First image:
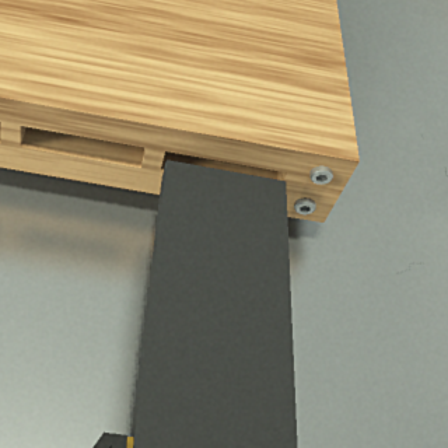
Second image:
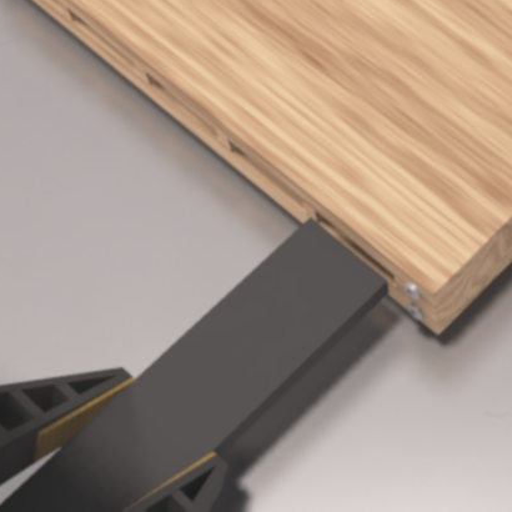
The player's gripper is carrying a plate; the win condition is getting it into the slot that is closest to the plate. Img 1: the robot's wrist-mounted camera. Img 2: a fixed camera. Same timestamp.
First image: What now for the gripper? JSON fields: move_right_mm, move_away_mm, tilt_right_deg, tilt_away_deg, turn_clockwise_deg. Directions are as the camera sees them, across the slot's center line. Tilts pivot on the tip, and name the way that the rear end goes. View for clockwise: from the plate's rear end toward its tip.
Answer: {"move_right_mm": -0.1, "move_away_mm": 0.0, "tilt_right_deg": 0, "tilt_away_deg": 0, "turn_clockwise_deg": 0}
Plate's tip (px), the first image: (223, 178)
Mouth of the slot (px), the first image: (222, 172)
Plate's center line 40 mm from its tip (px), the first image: (215, 392)
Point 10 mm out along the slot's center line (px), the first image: (221, 215)
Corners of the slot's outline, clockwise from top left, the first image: (165, 151), (287, 172), (278, 192), (160, 171)
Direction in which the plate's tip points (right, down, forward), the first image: [0.09, -0.71, 0.70]
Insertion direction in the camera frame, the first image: [0.08, -0.71, 0.70]
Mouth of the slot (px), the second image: (355, 248)
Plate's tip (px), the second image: (350, 254)
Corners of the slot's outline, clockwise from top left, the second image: (314, 209), (393, 274), (396, 287), (317, 223)
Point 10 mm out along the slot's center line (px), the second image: (321, 281)
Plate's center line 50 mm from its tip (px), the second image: (170, 424)
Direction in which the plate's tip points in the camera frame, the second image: [0.66, -0.65, 0.37]
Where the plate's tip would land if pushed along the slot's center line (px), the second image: (355, 248)
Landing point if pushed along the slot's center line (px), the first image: (223, 172)
